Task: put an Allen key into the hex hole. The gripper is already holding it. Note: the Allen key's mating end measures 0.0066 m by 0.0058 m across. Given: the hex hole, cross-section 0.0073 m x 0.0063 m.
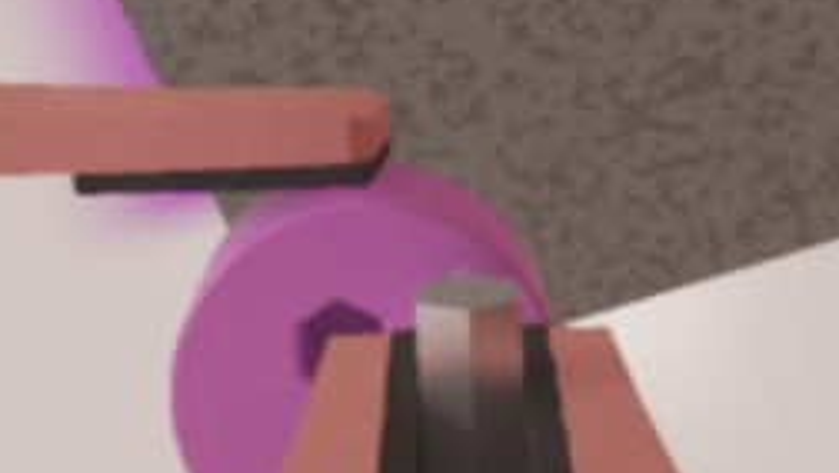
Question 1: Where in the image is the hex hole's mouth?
(341, 347)

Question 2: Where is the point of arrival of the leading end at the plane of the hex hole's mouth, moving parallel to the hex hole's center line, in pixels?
(467, 304)

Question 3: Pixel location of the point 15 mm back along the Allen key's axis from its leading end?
(471, 378)

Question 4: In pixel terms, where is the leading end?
(467, 306)

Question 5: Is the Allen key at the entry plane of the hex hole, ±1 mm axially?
Yes

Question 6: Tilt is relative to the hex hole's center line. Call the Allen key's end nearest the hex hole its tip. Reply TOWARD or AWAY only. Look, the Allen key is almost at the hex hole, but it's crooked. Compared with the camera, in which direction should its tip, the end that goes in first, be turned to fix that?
AWAY

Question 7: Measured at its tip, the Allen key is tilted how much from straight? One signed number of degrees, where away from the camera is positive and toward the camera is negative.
-3°

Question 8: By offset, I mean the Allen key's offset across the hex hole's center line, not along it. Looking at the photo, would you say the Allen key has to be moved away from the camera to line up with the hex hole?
Yes

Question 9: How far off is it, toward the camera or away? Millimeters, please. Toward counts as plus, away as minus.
+3.1 mm

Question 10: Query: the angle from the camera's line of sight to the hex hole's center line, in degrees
16

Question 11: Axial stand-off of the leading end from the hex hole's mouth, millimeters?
0.5 mm

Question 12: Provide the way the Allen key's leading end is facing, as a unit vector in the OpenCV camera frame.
[0.03, -0.13, 0.99]

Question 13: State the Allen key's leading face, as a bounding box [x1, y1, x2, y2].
[427, 265, 507, 347]

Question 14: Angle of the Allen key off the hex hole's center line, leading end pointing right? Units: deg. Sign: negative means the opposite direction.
1
